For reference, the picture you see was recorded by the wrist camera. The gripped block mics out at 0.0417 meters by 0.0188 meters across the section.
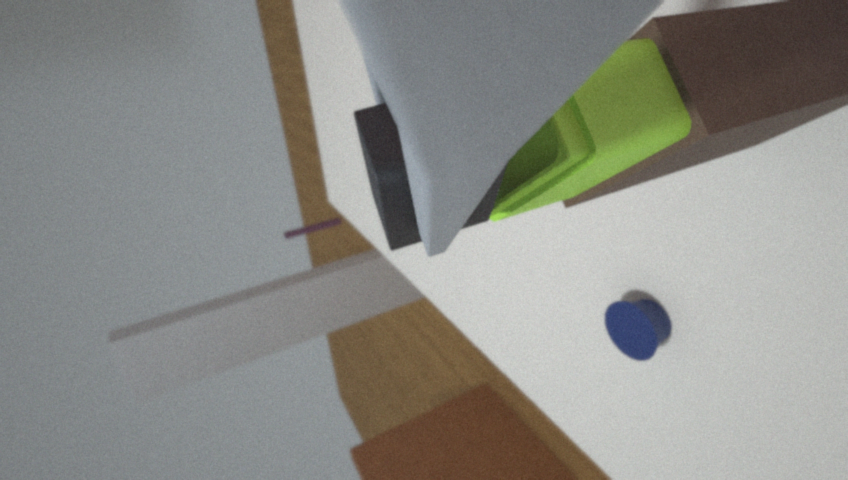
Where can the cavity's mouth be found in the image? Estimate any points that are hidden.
(498, 155)
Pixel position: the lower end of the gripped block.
(485, 158)
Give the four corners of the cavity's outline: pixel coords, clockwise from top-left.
(528, 72), (564, 155), (476, 215), (451, 154)
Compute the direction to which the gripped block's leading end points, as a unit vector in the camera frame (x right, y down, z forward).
[0.95, -0.30, 0.11]
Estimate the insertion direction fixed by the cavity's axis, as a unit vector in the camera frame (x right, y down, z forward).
[0.88, -0.28, 0.40]
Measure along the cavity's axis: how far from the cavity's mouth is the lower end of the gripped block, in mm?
6.4 mm
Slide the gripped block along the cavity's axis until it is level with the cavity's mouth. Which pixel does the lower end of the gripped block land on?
(506, 152)
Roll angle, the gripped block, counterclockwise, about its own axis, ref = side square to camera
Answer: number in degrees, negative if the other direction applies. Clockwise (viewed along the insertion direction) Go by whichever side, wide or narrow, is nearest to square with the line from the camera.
28
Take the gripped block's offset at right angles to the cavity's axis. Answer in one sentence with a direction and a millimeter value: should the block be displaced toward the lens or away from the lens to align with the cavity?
It should be displaced 3.6 mm away from the lens.
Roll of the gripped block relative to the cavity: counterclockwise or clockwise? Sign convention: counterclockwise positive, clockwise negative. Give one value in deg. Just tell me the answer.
12
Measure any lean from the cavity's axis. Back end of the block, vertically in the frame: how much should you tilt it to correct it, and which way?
2°, up
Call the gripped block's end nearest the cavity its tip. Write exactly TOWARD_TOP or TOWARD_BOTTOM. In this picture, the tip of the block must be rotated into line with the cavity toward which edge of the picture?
TOWARD_BOTTOM
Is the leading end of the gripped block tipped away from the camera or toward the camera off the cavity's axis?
Toward
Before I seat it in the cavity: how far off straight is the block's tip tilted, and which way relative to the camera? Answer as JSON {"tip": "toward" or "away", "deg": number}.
{"tip": "toward", "deg": 17}
